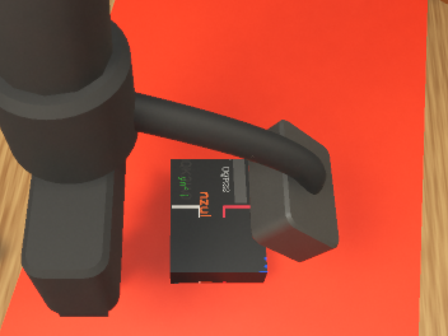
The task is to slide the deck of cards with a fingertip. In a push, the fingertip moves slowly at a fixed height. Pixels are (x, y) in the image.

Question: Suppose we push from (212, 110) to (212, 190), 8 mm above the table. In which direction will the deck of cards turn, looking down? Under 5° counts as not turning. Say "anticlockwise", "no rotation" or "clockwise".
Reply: no rotation
